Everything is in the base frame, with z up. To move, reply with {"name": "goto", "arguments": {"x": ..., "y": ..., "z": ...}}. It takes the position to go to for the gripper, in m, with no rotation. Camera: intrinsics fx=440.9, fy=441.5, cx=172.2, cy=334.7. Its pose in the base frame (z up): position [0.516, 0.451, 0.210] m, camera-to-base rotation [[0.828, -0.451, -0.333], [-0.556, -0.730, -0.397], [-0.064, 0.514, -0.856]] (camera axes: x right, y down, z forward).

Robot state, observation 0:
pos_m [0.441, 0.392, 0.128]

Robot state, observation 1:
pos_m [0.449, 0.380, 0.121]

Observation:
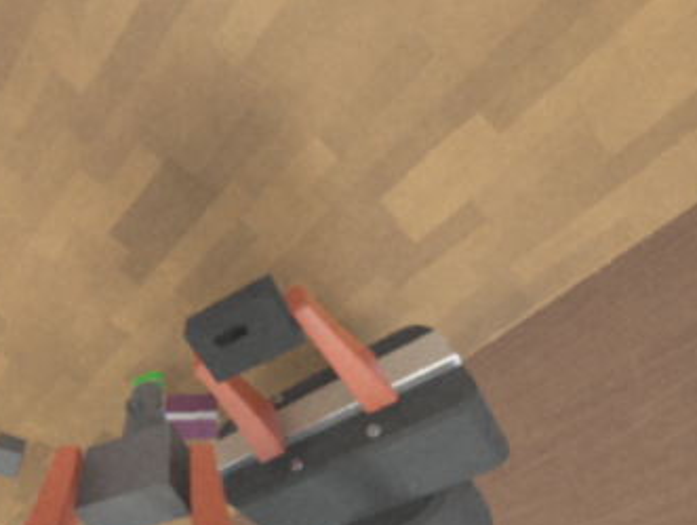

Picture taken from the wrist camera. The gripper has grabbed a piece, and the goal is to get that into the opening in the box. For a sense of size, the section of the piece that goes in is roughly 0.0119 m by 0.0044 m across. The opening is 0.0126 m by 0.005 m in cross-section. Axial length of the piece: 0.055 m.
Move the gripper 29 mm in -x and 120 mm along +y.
{"name": "goto", "arguments": {"x": 0.420, "y": 0.500, "z": 0.121}}
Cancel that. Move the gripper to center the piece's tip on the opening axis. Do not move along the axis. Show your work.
Now at [0.449, 0.380, 0.121]
Move by [0.034, -0.001, 0.000]
x: 0.449 + 0.034 = 0.483
y: 0.380 - 0.001 = 0.379
z: 0.121 + 0.000 = 0.121
Answer: {"name": "goto", "arguments": {"x": 0.483, "y": 0.379, "z": 0.121}}
